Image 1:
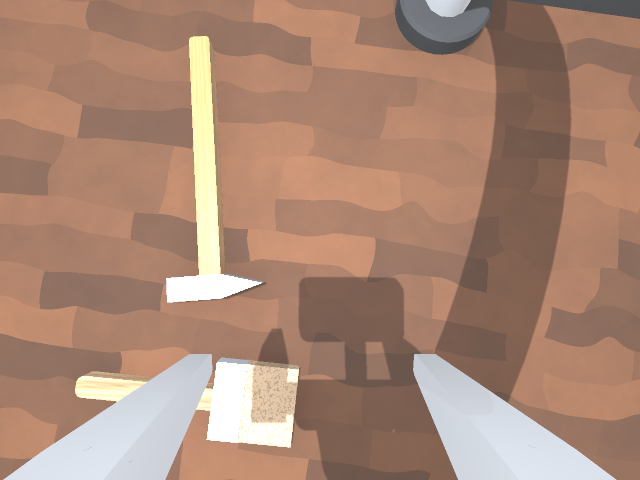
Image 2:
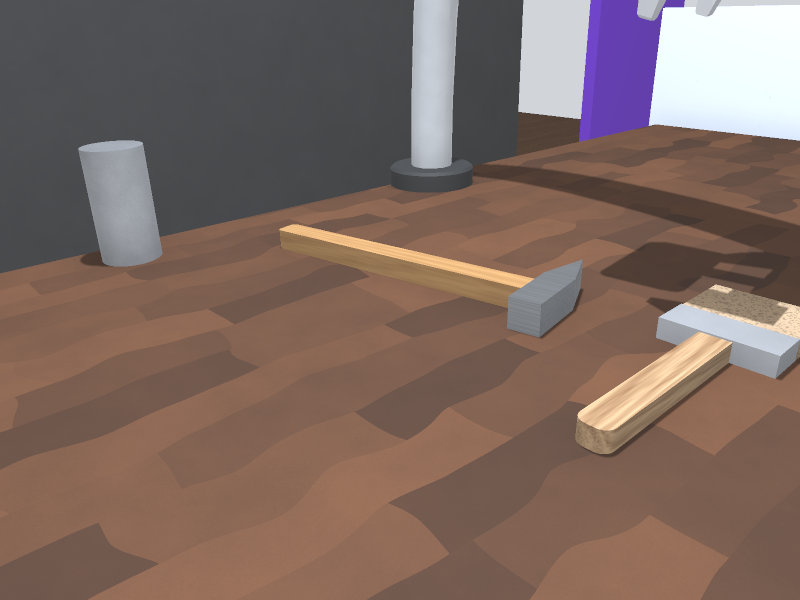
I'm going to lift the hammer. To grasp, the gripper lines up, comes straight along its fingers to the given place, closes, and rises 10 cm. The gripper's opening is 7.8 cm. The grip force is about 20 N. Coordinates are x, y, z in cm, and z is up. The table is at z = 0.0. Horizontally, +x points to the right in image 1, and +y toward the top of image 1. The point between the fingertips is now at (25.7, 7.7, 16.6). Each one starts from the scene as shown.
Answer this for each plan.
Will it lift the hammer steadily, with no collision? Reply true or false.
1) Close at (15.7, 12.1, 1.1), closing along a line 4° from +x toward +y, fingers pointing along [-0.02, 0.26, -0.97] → true
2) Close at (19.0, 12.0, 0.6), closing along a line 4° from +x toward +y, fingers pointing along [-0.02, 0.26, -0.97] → true
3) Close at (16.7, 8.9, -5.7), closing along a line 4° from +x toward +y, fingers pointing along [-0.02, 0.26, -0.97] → false
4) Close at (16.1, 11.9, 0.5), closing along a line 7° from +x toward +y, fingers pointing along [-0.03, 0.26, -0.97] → true
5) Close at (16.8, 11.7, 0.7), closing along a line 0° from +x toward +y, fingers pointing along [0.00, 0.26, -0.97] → true
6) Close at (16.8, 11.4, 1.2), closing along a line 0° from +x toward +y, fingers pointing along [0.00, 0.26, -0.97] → true
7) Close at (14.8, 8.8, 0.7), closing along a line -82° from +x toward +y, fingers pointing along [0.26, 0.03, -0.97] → true
